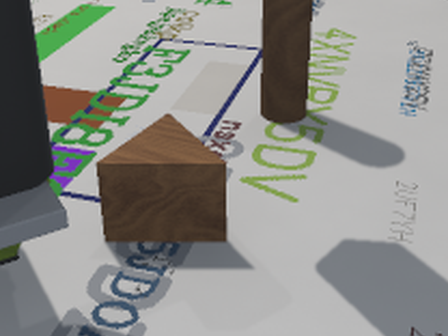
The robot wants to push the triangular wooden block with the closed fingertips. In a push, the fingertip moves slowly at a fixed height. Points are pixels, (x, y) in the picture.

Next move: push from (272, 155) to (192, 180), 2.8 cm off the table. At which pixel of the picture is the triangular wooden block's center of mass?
(165, 184)

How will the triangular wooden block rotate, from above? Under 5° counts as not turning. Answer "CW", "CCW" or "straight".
CW
